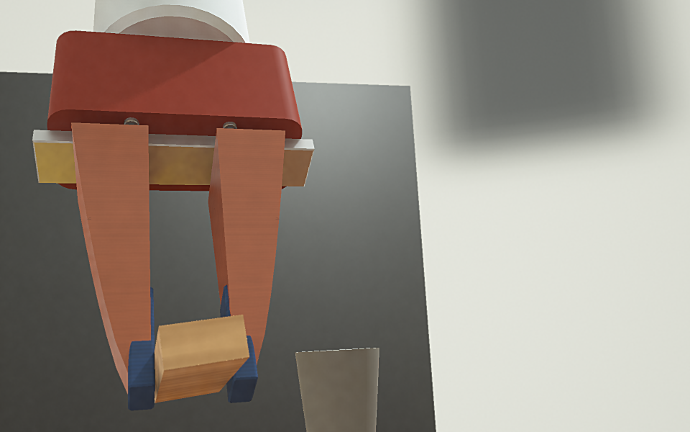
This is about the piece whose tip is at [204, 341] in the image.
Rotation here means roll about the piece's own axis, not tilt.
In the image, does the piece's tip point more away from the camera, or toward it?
Toward
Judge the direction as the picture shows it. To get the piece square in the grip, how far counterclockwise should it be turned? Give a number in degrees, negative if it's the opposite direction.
-6
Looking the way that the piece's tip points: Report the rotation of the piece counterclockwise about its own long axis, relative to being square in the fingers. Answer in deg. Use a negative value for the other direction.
-6
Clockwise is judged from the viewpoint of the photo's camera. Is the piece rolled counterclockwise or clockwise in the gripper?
Counterclockwise
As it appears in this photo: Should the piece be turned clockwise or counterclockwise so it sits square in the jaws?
Clockwise
